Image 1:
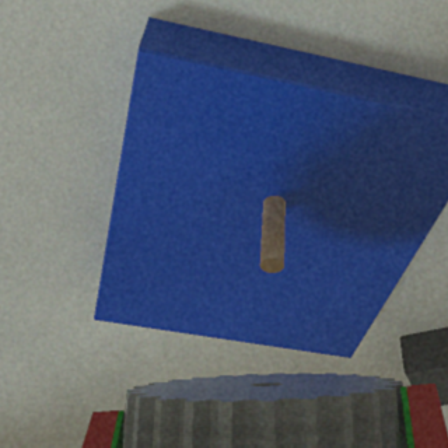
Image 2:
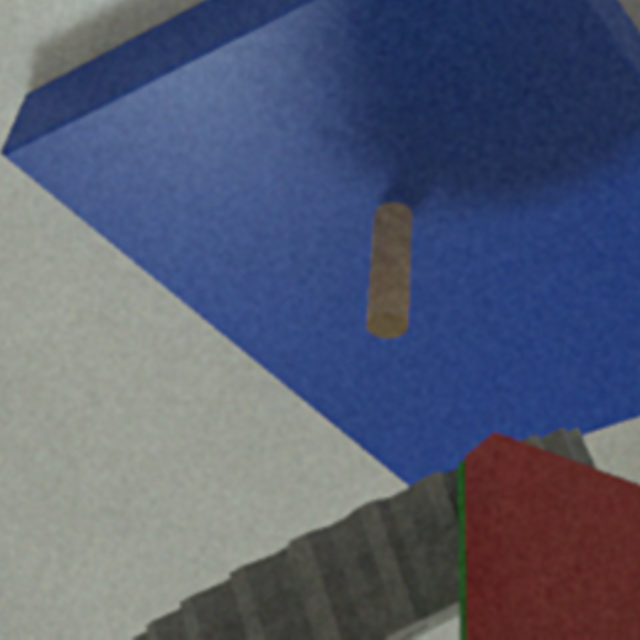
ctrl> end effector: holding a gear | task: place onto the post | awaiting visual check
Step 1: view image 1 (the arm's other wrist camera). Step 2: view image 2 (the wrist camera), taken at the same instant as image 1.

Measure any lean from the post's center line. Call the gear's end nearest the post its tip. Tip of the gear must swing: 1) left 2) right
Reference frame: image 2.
2

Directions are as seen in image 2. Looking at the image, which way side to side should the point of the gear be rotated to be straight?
Right

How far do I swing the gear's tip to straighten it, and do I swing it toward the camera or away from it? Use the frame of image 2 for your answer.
19.8°, away from the camera

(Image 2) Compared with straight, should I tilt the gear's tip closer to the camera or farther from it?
Farther from the camera.

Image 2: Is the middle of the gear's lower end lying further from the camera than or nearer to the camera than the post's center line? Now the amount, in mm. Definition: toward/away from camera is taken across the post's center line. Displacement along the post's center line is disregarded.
nearer, 0.5 mm
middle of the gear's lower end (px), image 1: [266, 384]
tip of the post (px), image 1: [272, 265]
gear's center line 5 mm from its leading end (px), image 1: [266, 416]
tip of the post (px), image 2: [387, 325]
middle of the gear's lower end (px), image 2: [367, 536]
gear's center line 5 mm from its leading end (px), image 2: [385, 588]
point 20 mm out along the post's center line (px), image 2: [378, 487]
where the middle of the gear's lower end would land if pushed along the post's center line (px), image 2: [379, 323]
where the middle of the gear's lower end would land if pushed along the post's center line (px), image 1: [271, 262]
